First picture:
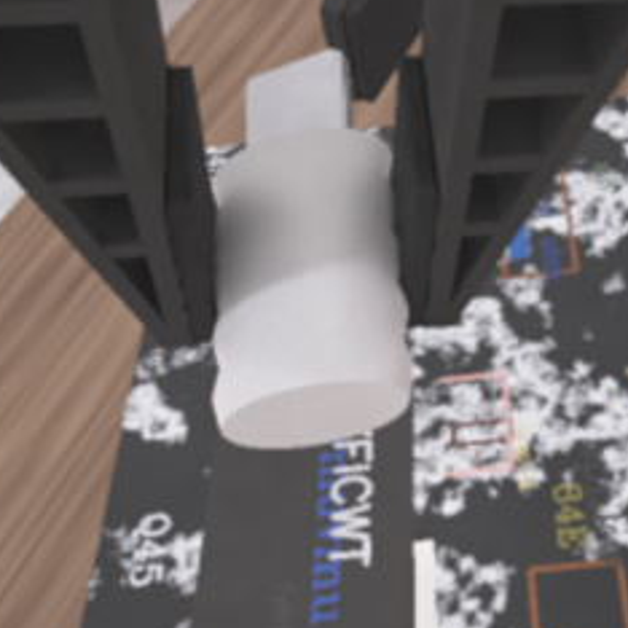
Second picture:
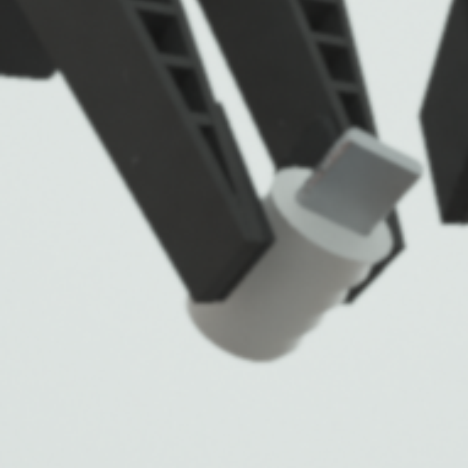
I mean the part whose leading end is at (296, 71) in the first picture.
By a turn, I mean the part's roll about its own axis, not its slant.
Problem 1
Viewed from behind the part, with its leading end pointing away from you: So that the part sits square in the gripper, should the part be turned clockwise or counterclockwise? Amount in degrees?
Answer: clockwise, 27°
